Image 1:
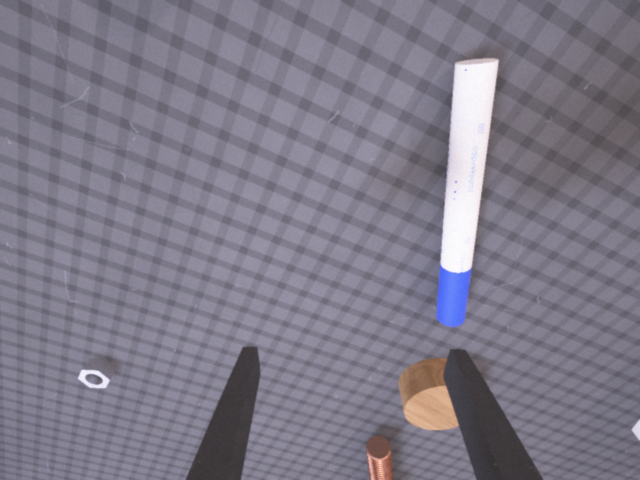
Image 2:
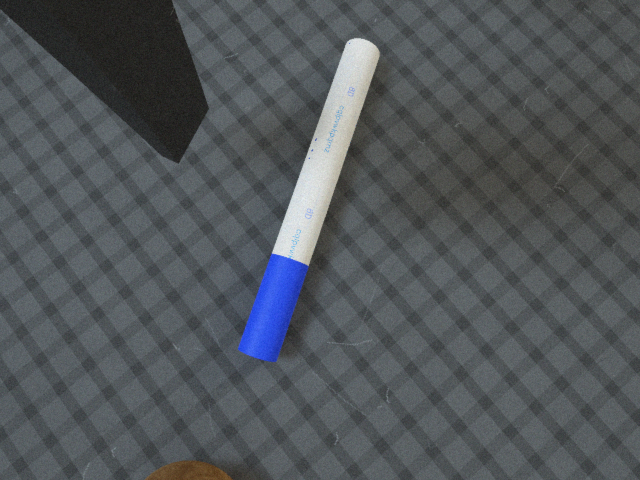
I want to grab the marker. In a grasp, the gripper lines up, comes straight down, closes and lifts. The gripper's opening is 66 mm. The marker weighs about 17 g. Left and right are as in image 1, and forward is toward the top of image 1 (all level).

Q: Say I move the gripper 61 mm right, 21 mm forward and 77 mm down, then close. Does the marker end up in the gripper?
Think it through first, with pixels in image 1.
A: Open fingertips: (399, 208) and (531, 209)
Their height above the table: 7 mm
Way in: clear.
The fingers overlap it by 9 mm from their tips.
Width at the pads: 16 mm
Once gripped, the pads press on it head-on.
Weight: about 17 g
Center of mass: (460, 216), 3 mm horizontally from the middle of where it's gripped
The pads can hold that.
Answer: Yes
